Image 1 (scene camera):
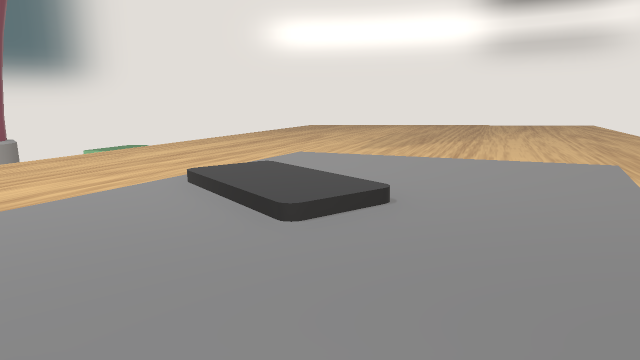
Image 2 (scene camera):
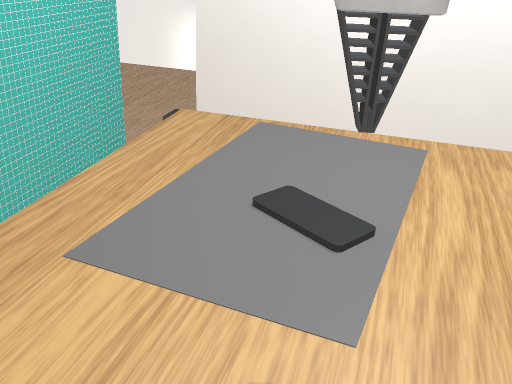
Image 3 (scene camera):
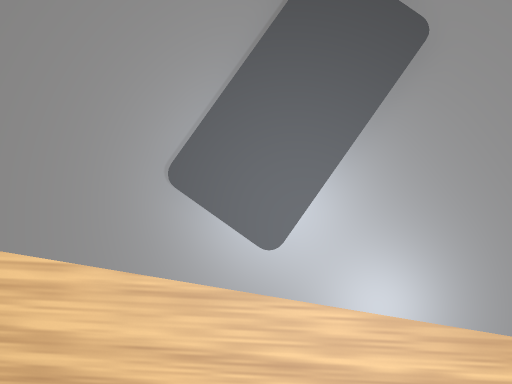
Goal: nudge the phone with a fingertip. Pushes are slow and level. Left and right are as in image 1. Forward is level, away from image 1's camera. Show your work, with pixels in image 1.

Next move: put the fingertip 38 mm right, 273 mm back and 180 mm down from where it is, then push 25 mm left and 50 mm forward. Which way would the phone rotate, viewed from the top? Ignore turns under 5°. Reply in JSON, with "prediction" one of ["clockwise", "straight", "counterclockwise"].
Center of mass: (274, 182)
Path: (345, 214) to (300, 193)
The line of the push goes through the center of mass.
That leaves almost no lever to turn it.
Answer: {"prediction": "straight"}
